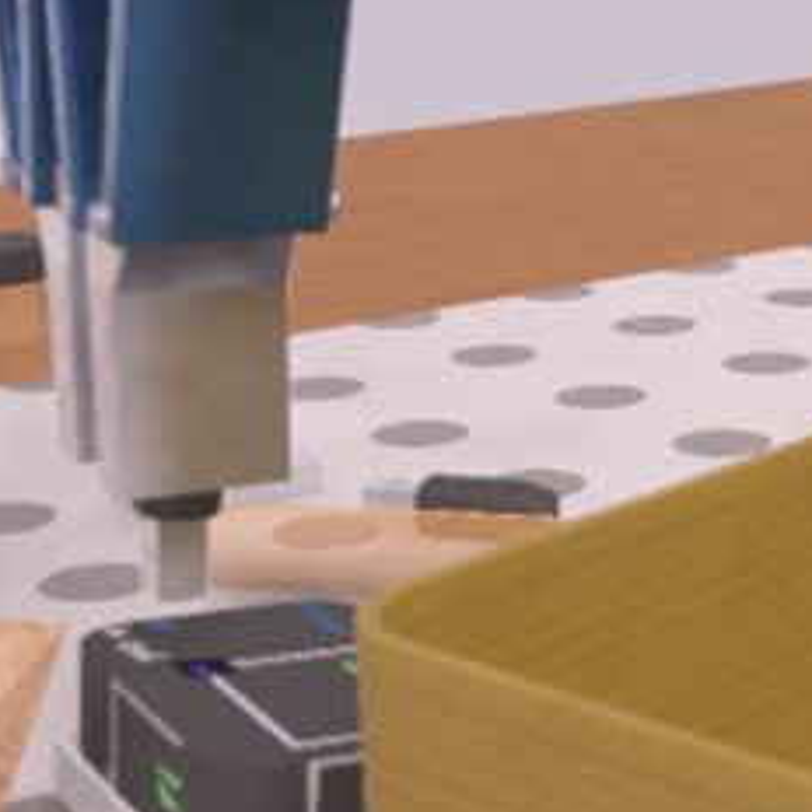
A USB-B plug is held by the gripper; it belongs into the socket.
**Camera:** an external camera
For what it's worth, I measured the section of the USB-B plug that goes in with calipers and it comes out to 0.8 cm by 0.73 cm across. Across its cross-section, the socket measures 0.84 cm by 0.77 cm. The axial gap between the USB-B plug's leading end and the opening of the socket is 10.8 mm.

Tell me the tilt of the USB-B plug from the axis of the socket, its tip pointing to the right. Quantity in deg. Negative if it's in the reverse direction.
0
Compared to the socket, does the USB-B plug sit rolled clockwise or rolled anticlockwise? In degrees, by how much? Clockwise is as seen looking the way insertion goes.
Unclear from this view: somewhere between 22 degrees clockwise and 6 degrees anticlockwise. I'd look again from closer, or from another side.
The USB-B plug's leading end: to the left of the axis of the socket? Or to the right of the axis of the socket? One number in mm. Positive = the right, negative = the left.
-4.3
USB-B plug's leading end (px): [175, 593]
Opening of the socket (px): [205, 667]
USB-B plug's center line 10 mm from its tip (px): [176, 524]
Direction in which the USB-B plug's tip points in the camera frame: [-0.07, 0.97, 0.23]
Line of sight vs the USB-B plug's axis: 72 degrees
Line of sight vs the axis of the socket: 71 degrees
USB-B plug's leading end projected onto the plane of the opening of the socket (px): [174, 666]
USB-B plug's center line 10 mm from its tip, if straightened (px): [175, 524]
